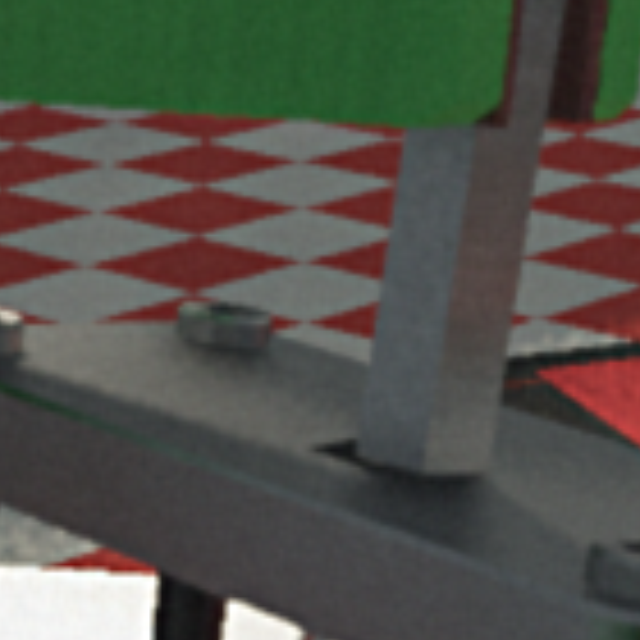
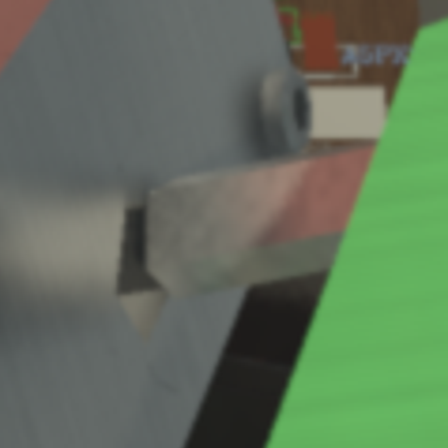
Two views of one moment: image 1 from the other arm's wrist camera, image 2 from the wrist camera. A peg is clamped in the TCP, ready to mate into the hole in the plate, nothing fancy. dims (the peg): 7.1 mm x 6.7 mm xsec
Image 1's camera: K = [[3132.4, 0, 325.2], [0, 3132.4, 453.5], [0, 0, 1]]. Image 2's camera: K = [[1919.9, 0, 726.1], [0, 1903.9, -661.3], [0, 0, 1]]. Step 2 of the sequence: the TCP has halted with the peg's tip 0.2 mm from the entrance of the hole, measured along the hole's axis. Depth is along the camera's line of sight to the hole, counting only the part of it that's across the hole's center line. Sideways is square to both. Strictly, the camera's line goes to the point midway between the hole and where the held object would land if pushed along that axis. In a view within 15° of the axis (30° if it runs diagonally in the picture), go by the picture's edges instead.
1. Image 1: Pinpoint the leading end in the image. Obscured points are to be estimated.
(420, 464)
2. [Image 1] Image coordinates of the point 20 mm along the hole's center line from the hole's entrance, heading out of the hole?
(435, 88)
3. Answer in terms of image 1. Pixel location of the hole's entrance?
(386, 456)
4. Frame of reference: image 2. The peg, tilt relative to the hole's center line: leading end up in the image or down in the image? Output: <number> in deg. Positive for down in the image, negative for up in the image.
1
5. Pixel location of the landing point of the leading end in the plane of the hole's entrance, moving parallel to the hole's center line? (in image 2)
(159, 237)
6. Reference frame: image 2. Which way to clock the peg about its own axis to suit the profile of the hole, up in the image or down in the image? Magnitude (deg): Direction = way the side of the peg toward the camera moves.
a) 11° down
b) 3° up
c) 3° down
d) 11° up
d
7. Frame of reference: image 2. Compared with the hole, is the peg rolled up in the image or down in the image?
down
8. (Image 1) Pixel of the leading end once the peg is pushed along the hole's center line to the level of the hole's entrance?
(420, 469)
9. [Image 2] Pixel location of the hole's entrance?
(144, 265)
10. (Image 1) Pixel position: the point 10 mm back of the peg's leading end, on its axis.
(449, 281)
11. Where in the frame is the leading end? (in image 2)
(163, 237)
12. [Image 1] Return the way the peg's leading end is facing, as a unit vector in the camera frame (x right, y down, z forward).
[-0.15, 0.97, 0.19]
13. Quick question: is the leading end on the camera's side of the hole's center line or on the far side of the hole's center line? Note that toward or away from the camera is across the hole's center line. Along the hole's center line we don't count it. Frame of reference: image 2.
far side
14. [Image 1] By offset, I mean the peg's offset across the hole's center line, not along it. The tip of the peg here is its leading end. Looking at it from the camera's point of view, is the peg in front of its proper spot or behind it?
front
